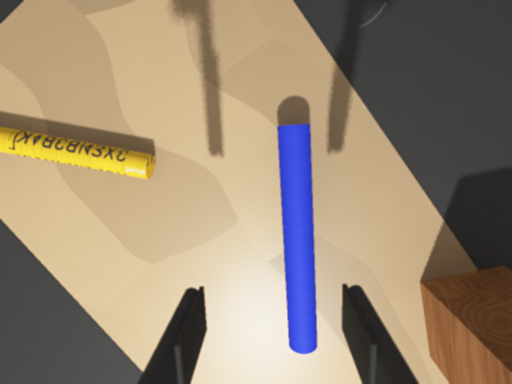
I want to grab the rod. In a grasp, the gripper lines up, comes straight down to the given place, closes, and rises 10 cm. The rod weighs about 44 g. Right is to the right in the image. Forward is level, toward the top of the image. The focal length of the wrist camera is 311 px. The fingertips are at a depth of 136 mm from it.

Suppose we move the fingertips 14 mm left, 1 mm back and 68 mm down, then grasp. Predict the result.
A finger hits the rod on the way in.

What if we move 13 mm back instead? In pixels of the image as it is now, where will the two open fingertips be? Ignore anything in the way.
(207, 334) and (339, 332)

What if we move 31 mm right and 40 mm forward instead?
(276, 220) and (423, 217)

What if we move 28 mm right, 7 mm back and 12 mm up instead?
(269, 340) and (418, 339)

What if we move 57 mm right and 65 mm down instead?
(314, 252) and (408, 250)

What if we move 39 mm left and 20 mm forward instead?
(114, 264) and (250, 261)

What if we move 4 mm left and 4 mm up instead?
(195, 312) and (334, 311)

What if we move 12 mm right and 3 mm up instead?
(232, 311) and (371, 310)
